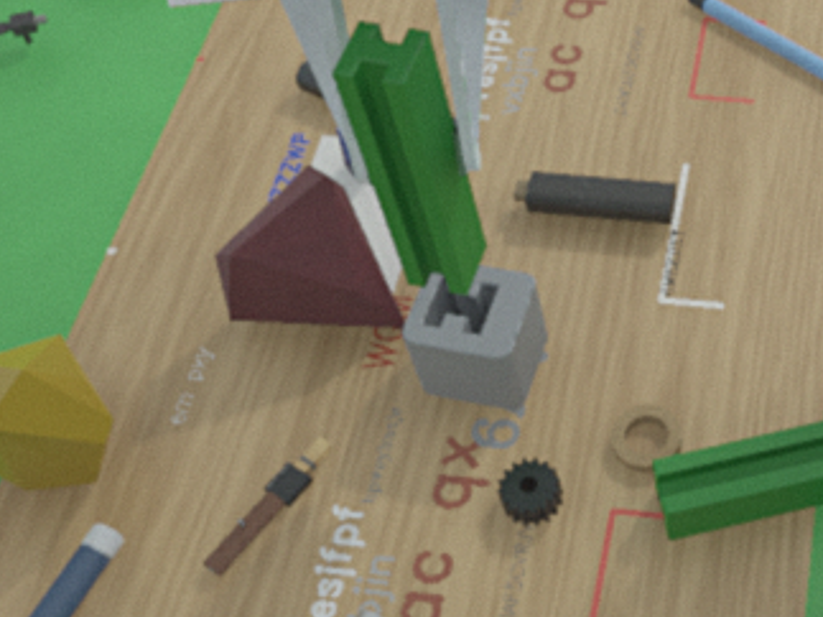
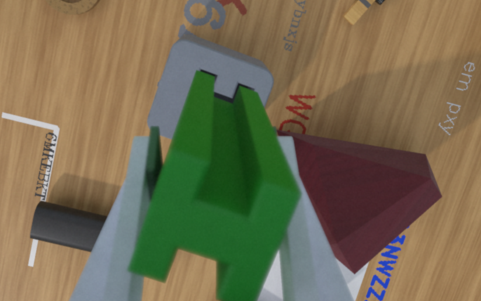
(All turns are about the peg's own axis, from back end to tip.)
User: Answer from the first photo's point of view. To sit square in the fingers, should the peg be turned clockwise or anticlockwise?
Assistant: anticlockwise
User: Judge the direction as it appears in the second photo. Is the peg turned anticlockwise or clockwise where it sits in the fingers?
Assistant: clockwise
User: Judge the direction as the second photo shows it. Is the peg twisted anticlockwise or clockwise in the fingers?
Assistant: clockwise
